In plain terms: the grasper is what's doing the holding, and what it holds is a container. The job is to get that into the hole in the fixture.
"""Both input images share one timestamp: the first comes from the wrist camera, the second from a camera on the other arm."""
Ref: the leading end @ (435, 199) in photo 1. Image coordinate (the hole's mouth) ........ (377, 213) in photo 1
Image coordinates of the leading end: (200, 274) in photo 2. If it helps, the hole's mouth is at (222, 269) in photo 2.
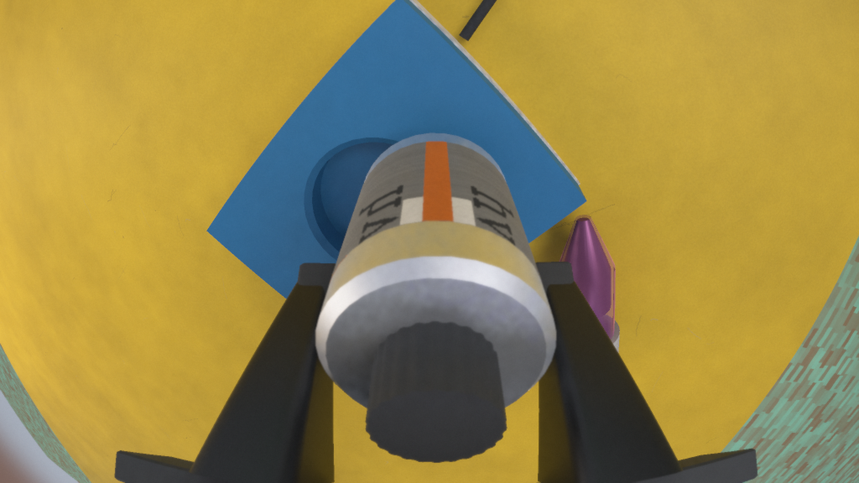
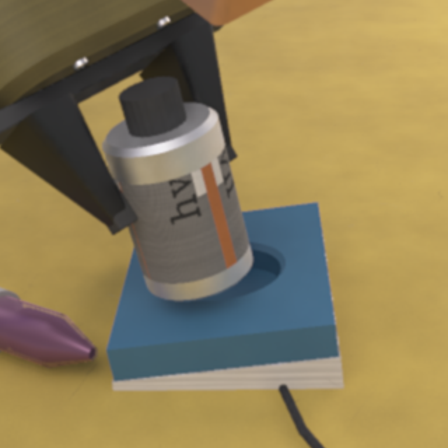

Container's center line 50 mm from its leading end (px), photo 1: (435, 337)
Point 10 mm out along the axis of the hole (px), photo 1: (370, 229)
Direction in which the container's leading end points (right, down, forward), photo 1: [0.01, -0.53, 0.84]
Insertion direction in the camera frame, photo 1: [0.10, -0.52, 0.85]
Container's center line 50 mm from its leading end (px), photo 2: (163, 142)
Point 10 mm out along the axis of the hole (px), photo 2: (218, 245)
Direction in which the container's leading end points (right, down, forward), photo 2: [0.24, 0.81, 0.54]
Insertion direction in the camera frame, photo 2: [0.16, 0.85, 0.50]
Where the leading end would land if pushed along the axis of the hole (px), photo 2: (204, 296)
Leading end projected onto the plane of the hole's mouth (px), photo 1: (438, 186)
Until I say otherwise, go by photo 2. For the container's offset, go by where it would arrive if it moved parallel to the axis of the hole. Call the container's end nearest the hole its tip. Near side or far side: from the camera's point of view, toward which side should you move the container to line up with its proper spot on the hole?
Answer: Far side
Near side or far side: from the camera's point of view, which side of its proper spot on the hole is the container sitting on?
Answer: Near side
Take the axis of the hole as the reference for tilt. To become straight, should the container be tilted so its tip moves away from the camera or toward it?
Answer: It should be tilted so its tip moves toward the camera.
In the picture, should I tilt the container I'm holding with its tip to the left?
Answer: Yes
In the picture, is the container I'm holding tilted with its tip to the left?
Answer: No
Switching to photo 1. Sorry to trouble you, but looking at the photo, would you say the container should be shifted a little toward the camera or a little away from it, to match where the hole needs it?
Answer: away
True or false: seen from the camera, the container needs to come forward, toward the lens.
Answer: False
